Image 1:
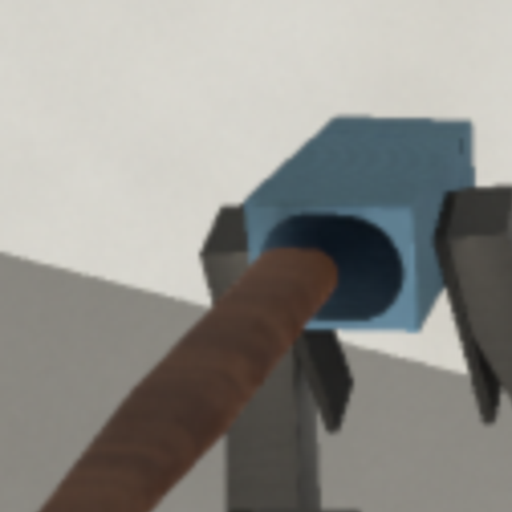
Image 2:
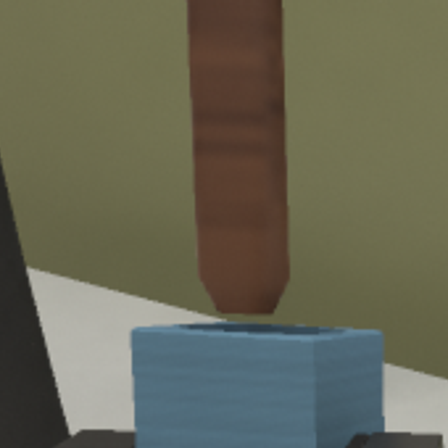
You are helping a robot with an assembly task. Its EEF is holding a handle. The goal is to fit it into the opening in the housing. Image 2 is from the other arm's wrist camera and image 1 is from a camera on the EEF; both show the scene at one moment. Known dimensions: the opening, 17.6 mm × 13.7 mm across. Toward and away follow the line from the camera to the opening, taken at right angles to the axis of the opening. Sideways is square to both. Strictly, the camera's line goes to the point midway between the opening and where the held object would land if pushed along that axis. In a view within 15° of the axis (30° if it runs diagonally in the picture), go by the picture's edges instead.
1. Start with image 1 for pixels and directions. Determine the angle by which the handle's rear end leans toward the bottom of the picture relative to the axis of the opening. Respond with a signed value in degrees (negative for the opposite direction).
0.0

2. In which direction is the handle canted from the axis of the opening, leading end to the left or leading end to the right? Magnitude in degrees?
right, 0.1°

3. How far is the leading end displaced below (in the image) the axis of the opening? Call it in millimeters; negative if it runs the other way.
-1.1

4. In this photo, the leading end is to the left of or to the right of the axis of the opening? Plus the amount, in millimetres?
left, 2.8 mm
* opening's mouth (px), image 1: (332, 268)
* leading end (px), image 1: (304, 263)
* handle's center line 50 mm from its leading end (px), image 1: (166, 425)
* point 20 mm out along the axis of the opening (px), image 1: (289, 323)
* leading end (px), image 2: (245, 313)
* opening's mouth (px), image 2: (264, 328)
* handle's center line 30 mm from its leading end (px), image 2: (236, 37)
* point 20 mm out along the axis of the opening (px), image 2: (259, 146)
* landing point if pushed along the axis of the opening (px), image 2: (246, 326)
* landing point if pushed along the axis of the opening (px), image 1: (308, 259)

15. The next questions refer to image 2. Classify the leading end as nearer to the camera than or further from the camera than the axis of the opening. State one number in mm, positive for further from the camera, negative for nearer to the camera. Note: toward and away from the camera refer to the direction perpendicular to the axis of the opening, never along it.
2.4

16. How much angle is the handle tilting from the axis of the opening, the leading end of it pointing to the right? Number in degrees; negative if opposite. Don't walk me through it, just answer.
0.1

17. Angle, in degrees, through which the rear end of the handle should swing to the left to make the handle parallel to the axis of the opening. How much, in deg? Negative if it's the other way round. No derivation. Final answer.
-0.1
